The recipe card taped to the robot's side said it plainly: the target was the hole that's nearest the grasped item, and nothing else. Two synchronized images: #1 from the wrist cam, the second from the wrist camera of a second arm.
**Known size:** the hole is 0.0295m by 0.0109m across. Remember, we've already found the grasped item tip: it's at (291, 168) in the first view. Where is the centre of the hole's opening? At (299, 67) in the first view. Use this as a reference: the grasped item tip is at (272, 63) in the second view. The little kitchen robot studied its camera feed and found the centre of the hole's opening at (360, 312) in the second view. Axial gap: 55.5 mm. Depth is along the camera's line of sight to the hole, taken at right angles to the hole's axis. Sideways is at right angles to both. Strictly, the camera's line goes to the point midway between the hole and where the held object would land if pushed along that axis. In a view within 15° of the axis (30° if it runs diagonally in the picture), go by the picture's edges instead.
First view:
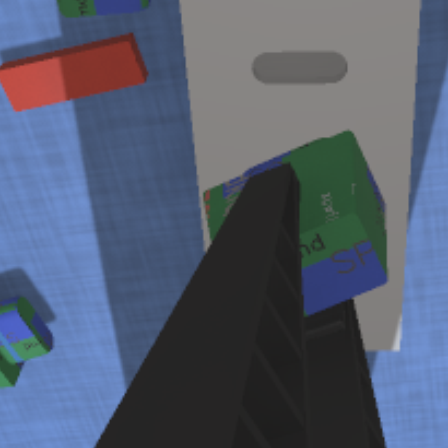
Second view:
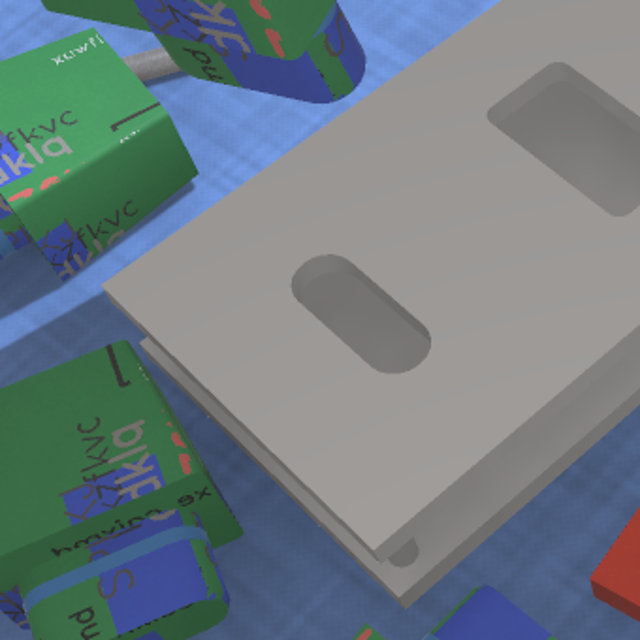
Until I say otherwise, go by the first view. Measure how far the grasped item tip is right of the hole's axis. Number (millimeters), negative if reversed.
-1.4
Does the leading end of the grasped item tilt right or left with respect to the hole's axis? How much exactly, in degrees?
3 deg left
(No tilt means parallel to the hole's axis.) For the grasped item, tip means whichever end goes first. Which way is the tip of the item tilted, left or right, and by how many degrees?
Left, 3 degrees
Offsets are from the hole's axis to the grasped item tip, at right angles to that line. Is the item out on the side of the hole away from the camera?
Yes
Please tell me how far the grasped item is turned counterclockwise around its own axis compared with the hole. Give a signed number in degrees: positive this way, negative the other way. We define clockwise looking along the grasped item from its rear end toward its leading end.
23
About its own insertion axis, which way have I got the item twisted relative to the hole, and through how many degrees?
Counterclockwise, through 23 degrees.
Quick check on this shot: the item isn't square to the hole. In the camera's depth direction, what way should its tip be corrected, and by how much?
Toward the camera, 7°
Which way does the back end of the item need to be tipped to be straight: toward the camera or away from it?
The back end needs to be tipped away from the camera.
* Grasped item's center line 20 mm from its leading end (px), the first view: (295, 206)
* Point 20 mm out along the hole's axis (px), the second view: (327, 235)
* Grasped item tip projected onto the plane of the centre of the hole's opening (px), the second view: (373, 312)
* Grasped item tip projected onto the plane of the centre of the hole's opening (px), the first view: (294, 72)
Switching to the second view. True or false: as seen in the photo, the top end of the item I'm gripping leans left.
True
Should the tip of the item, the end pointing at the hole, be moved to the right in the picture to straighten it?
No
